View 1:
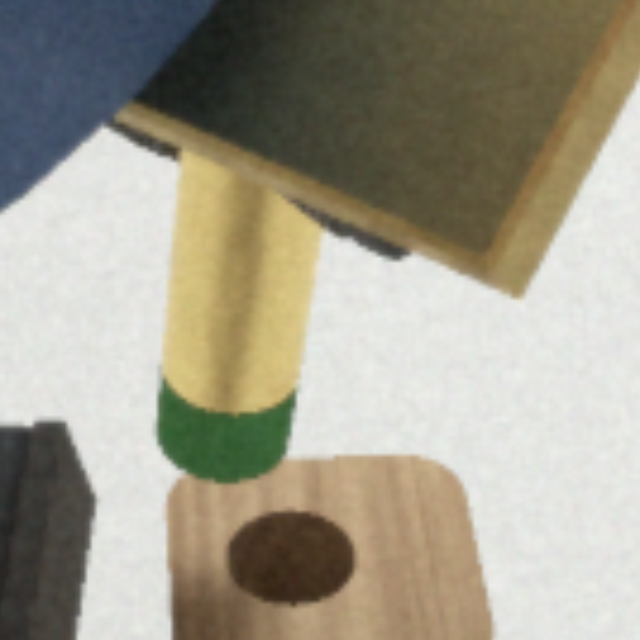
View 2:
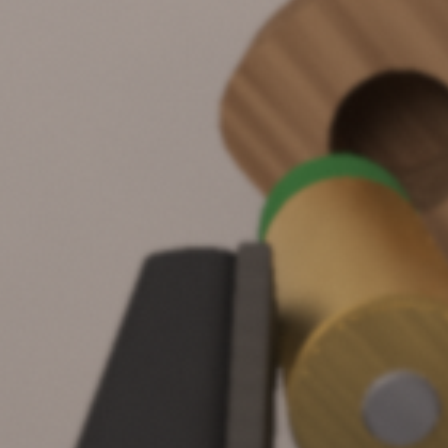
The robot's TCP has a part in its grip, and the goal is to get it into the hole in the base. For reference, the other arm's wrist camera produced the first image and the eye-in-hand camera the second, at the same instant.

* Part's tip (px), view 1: (222, 435)
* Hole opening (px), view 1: (291, 557)
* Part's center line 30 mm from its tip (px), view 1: (249, 218)
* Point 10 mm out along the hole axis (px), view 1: (292, 495)
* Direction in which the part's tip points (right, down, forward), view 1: [-0.21, 0.63, 0.74]
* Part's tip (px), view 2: (337, 232)
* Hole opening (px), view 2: (401, 143)
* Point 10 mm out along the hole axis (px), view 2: (402, 161)
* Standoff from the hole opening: 19.1 mm
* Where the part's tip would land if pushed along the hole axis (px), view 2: (341, 190)
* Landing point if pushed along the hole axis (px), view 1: (223, 558)
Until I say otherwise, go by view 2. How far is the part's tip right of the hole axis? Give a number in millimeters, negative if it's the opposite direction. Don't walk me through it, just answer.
-6.0
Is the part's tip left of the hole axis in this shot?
Yes
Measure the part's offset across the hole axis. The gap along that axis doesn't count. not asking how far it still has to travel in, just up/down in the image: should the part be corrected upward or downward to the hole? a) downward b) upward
b
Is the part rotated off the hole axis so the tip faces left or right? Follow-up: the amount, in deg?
Left, 6°
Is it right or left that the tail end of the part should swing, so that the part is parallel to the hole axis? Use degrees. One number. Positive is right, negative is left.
-6
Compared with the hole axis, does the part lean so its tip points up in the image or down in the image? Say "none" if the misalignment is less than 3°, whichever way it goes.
none
